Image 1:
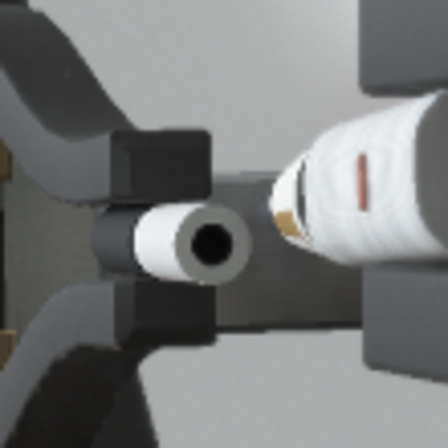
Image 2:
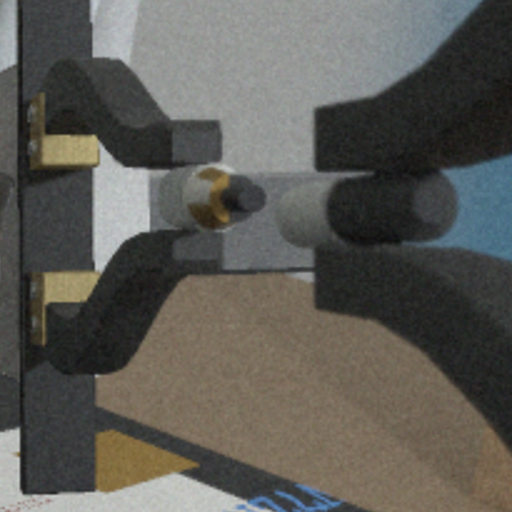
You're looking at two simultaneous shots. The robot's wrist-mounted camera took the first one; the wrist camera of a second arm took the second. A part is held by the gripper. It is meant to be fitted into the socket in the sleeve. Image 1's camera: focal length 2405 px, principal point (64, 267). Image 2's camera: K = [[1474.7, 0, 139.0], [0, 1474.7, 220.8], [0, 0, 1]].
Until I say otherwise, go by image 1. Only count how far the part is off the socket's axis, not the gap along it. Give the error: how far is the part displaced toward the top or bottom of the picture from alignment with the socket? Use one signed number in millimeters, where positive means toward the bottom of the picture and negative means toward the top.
-3.2 mm
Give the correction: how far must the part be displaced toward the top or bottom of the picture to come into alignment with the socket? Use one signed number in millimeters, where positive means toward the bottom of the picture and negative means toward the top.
+3.2 mm
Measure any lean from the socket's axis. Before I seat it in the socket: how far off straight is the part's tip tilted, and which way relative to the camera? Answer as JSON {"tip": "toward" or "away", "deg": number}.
{"tip": "away", "deg": 6}
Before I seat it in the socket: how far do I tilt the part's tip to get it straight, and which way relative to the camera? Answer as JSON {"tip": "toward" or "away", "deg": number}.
{"tip": "toward", "deg": 6}
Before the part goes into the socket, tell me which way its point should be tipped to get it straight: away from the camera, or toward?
Toward
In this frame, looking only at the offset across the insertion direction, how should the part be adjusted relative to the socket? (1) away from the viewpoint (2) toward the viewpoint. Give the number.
1
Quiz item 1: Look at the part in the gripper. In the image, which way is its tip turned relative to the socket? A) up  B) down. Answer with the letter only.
B
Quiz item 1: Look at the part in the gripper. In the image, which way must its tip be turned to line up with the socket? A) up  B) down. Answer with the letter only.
A
